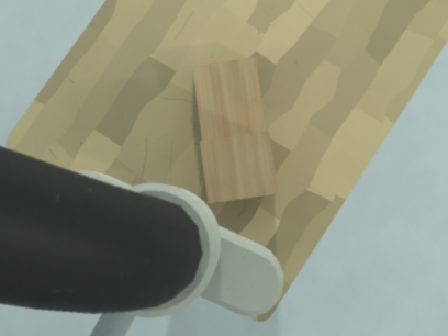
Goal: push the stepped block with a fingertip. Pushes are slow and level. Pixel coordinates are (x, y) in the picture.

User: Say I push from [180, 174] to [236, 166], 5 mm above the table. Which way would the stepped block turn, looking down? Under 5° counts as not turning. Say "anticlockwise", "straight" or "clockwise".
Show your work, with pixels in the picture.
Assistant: In the picture, it goes mostly right.
The center of mass is at [235, 148].
The push's line passes below the center of mass.
Pushing right, below the center of mass, turns it counterclockwise.
Answer: anticlockwise
